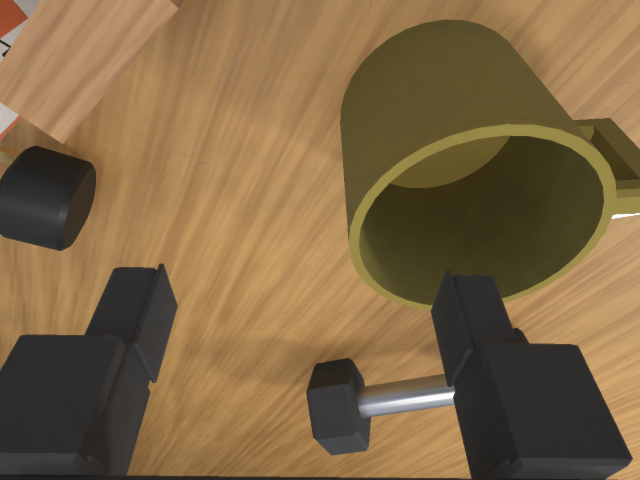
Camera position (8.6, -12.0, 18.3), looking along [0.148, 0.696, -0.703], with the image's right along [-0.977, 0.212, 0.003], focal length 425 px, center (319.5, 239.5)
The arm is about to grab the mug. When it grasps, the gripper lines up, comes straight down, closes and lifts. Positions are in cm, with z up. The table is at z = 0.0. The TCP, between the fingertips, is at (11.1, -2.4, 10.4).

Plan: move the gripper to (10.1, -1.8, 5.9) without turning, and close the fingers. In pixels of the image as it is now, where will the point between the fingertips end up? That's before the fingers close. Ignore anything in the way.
(337, 200)

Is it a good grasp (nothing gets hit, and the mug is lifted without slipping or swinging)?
Yes.
